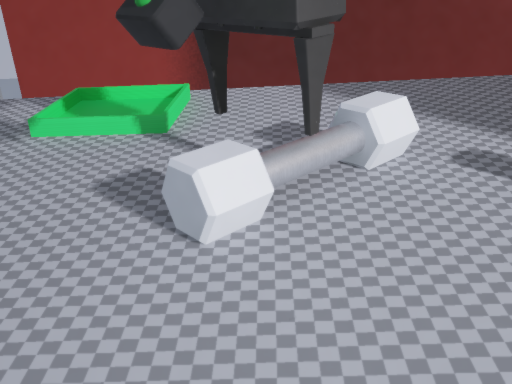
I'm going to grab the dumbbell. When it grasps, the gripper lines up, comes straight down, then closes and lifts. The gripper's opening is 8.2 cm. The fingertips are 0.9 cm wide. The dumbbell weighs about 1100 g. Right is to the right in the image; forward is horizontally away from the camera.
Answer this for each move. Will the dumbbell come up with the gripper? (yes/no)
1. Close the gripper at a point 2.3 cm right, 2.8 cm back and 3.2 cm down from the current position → yes
